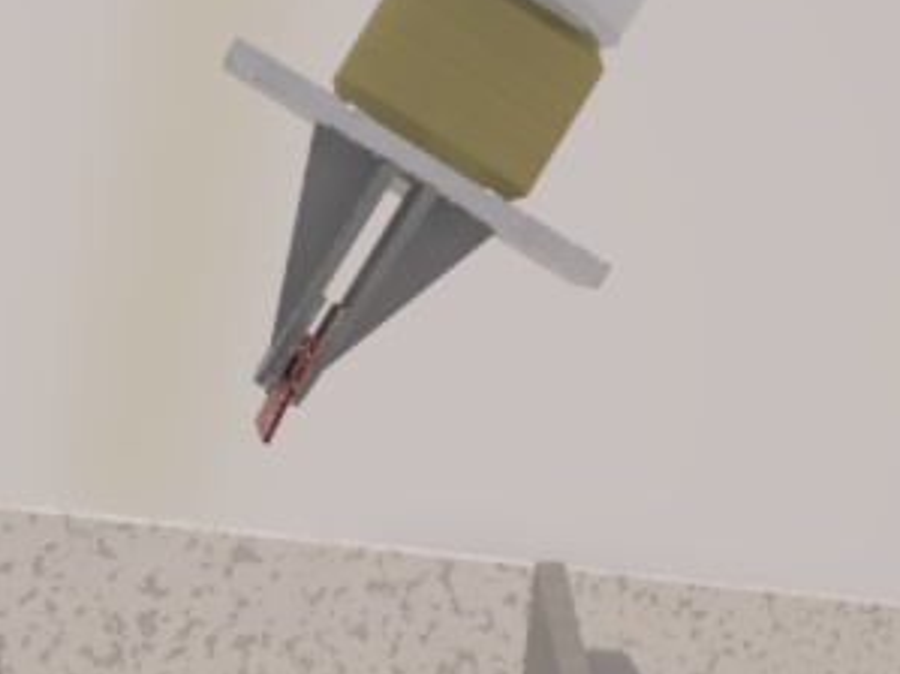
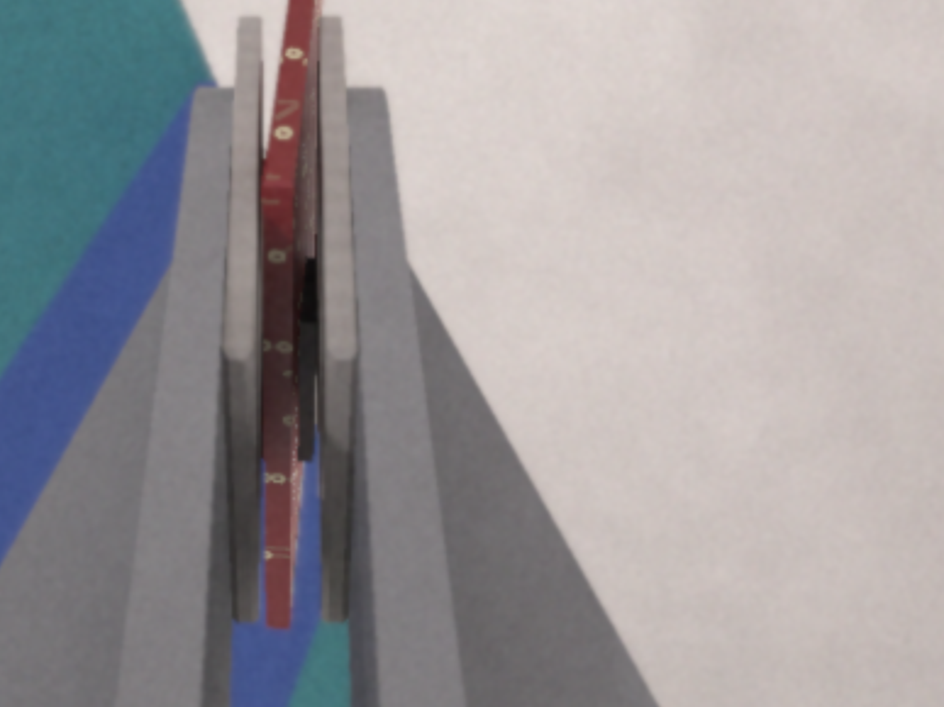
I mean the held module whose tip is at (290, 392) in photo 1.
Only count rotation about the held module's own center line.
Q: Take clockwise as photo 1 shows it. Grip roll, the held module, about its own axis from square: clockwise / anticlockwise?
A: anticlockwise
